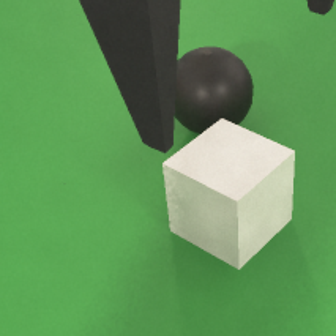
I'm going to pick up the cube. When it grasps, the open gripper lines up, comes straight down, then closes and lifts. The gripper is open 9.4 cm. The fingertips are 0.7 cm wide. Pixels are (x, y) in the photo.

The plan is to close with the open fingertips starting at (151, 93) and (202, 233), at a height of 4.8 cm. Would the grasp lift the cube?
No
